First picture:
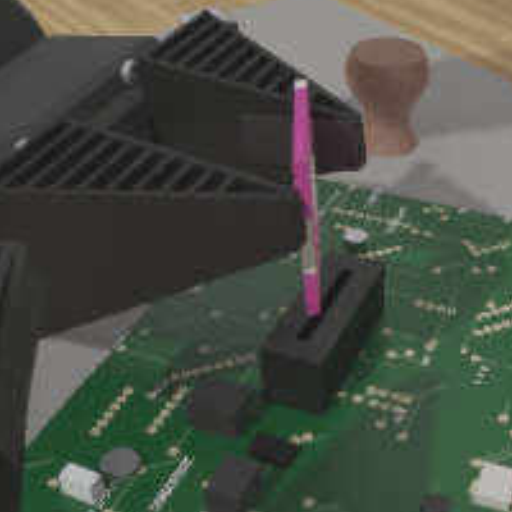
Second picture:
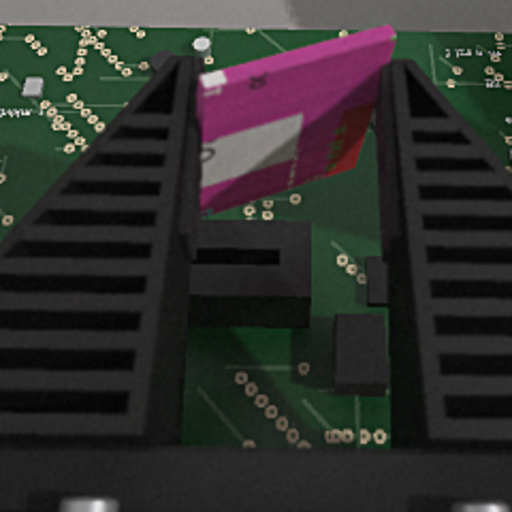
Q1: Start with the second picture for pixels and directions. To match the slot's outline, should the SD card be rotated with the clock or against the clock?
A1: with
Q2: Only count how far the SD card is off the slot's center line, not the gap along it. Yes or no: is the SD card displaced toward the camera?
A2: No
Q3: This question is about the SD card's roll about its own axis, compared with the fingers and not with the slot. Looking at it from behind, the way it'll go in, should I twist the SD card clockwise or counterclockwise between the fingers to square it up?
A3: clockwise
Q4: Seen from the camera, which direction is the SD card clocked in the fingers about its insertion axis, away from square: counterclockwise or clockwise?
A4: counterclockwise
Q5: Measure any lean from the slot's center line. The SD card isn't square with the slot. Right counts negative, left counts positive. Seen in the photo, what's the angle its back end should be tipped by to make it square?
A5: 5°
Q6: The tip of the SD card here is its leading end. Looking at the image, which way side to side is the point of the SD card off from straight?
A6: Left
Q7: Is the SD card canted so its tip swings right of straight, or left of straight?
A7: Left
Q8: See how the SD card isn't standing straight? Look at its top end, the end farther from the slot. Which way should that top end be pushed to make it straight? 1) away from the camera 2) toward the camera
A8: 1
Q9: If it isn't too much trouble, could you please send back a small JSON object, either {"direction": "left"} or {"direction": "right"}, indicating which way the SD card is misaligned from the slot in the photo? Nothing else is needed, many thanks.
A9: {"direction": "right"}
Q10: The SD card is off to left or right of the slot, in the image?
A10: Right
